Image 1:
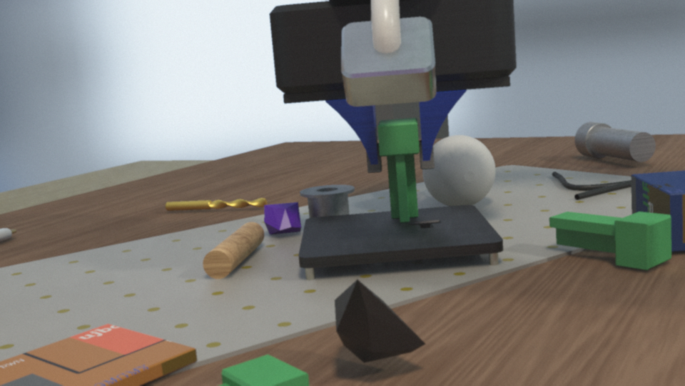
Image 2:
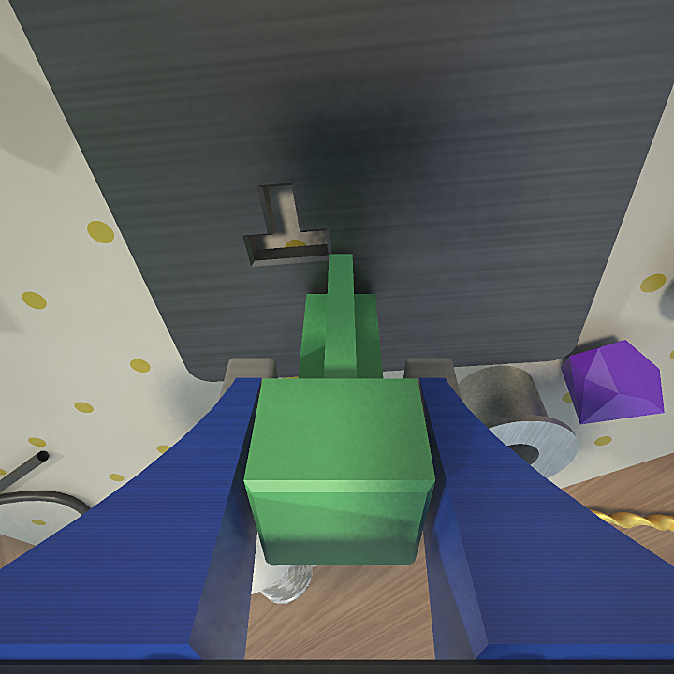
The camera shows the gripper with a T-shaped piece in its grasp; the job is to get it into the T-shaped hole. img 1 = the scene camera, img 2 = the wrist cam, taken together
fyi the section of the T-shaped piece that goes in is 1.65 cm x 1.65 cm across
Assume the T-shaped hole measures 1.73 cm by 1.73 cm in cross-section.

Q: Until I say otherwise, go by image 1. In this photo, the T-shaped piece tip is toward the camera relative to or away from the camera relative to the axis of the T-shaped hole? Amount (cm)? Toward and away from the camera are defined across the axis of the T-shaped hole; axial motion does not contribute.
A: away, 1.48 cm
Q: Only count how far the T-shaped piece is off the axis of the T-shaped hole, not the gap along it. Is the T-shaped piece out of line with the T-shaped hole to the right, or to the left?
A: left
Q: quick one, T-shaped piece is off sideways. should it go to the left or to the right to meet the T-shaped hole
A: to the right
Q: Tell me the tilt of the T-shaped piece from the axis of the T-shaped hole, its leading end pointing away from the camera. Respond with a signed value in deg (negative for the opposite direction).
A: 1.9
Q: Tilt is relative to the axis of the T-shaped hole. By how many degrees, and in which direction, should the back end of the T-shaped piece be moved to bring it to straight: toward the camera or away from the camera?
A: 1.9°, away from the camera
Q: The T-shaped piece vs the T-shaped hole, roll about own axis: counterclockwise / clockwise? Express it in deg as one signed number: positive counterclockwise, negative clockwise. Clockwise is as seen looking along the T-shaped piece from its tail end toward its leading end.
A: -5.2
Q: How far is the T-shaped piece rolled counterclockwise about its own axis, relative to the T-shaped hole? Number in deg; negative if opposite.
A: -5.2
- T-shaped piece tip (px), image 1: (404, 219)
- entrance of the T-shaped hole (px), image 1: (425, 224)
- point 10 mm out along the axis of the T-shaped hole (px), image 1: (424, 207)
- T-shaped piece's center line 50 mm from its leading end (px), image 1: (398, 138)
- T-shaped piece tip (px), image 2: (340, 282)
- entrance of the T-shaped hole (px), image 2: (284, 226)
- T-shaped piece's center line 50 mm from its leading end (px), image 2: (340, 465)
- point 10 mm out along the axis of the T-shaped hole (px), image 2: (279, 251)
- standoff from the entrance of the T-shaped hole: 0.04 cm
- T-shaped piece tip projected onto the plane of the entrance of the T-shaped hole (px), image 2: (340, 281)
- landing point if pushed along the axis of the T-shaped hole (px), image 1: (404, 220)
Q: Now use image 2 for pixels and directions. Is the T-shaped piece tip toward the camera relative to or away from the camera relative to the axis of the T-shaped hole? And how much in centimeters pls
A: away, 1.31 cm
